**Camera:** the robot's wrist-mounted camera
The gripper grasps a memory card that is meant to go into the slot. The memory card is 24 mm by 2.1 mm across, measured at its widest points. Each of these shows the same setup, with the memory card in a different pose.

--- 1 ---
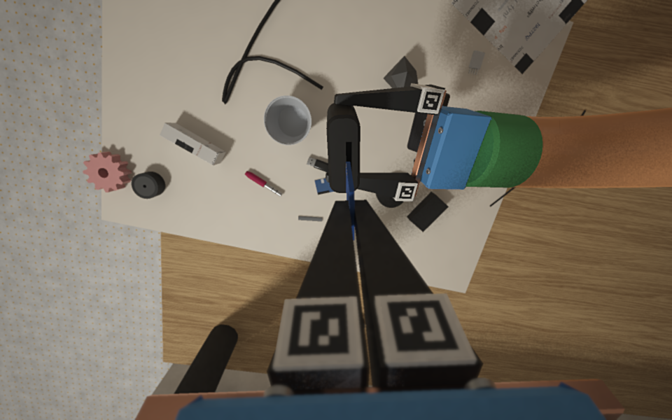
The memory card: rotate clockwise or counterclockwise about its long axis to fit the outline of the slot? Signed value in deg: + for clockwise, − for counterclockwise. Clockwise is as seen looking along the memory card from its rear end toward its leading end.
0.0
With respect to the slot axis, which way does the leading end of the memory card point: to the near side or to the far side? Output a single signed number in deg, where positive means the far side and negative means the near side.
0.0
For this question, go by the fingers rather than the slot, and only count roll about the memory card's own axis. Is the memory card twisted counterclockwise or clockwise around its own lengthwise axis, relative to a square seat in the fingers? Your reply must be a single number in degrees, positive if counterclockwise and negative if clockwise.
0.0
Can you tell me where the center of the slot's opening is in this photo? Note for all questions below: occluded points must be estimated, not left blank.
x=349, y=160
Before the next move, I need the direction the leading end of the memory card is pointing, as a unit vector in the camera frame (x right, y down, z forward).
[-0.02, -0.51, 0.86]

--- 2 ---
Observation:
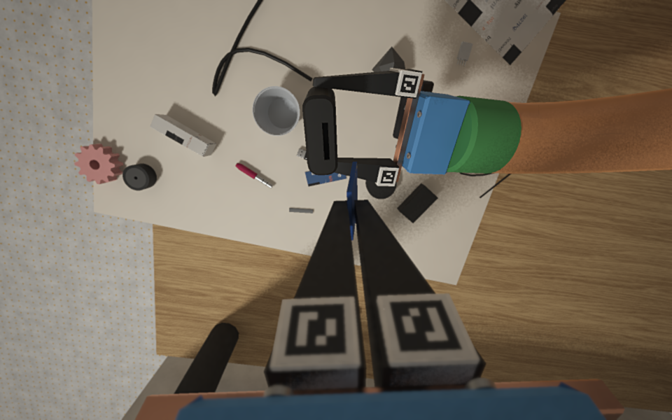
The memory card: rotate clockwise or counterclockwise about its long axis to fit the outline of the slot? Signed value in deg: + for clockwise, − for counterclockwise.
1.0
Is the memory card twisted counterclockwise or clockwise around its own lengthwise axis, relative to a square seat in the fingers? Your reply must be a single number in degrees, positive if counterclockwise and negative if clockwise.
1.2
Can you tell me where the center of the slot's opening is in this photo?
x=326, y=142
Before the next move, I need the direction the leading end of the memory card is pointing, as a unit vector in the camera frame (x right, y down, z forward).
[0.13, -0.51, 0.85]

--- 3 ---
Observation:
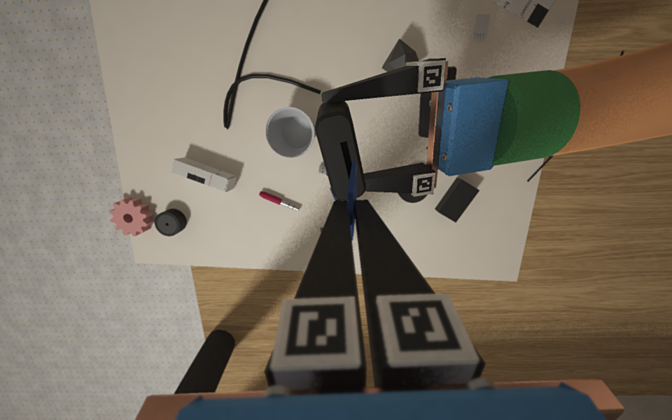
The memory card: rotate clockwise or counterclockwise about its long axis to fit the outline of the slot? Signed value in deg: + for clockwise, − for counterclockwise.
-11.7
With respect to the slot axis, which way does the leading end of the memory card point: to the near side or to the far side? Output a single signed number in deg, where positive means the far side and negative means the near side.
-0.3
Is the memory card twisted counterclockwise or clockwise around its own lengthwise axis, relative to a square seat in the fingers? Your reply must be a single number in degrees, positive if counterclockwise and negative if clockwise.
0.1
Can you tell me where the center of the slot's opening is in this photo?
x=348, y=162
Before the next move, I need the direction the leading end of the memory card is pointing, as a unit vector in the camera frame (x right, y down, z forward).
[0.11, -0.52, 0.85]
